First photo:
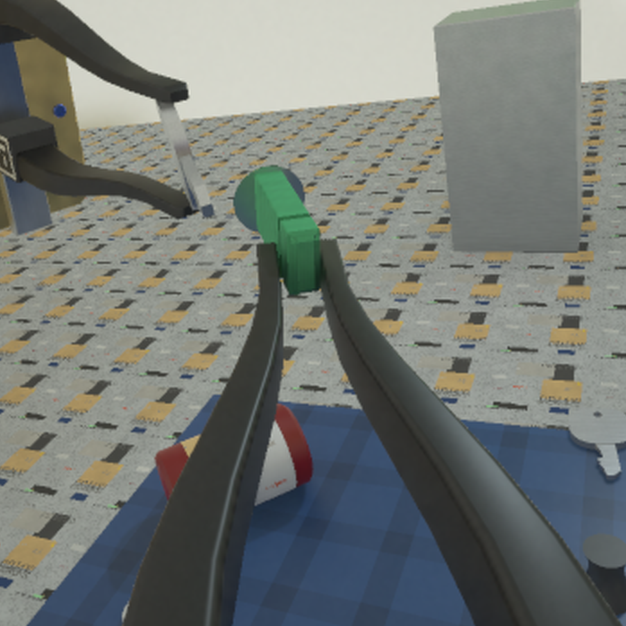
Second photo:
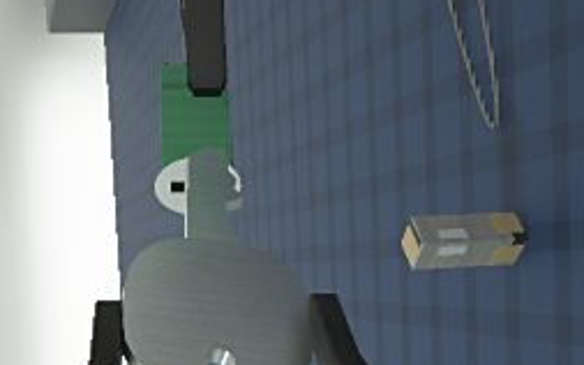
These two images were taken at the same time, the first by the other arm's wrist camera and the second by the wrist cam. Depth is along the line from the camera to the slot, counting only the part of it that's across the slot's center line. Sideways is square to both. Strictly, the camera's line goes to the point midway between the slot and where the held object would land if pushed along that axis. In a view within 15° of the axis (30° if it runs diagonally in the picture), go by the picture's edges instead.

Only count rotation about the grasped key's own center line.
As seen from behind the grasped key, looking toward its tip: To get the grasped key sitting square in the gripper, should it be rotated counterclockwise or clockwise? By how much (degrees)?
Counterclockwise, 11 degrees
